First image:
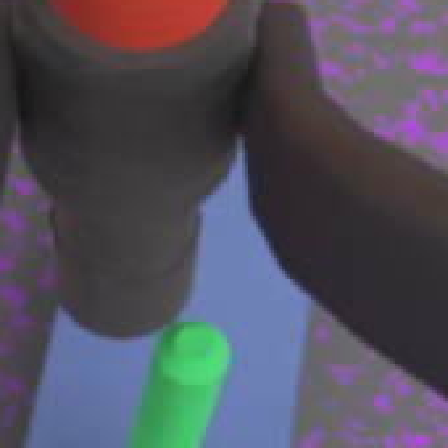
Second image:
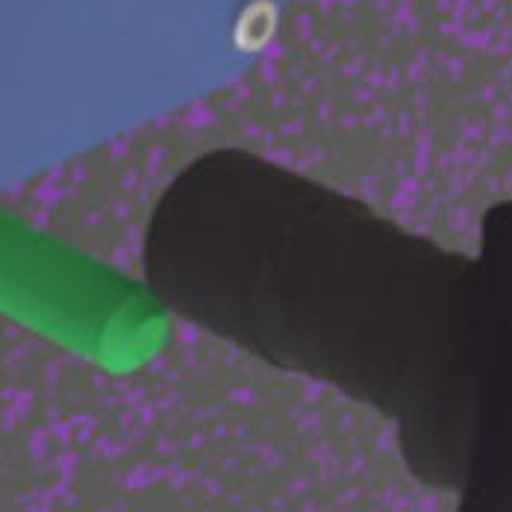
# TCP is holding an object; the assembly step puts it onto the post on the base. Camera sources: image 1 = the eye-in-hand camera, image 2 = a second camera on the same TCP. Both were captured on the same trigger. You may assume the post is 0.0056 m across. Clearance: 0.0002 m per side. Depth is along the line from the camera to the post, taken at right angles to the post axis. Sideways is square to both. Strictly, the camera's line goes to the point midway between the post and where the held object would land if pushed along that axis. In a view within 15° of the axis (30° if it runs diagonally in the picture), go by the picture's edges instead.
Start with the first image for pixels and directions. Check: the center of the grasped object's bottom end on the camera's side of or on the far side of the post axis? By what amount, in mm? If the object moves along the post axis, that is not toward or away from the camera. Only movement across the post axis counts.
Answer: 3.7 mm to the far side

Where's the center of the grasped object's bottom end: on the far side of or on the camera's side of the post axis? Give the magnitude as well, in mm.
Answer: 3.7 mm to the far side

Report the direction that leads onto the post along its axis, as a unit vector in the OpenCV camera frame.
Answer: [-0.22, 0.56, 0.80]

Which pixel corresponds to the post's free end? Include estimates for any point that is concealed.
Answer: x=194, y=344

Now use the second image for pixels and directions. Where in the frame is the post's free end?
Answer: x=148, y=339

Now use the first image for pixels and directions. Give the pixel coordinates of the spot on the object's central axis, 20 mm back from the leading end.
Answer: x=129, y=146

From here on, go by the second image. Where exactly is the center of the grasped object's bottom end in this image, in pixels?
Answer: x=207, y=230

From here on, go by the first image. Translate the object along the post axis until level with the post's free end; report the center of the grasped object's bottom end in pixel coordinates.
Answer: x=122, y=280

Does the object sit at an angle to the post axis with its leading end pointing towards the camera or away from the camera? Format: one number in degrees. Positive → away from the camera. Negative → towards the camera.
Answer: 5.6

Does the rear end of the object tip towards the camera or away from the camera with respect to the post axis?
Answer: towards

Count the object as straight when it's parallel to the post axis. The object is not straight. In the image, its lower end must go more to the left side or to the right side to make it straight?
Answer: left

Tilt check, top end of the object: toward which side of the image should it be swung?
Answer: Right

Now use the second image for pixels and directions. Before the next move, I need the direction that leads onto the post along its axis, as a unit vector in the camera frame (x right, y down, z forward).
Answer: [-0.81, -0.34, 0.47]

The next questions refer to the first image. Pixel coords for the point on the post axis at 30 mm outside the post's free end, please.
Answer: x=265, y=119

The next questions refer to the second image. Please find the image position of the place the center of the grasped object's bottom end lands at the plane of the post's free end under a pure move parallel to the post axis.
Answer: x=198, y=225

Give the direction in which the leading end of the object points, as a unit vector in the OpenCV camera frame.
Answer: [-0.76, -0.29, 0.58]

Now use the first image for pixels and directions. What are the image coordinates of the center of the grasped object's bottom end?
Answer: x=123, y=276

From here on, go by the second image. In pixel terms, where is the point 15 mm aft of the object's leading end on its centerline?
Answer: x=388, y=317
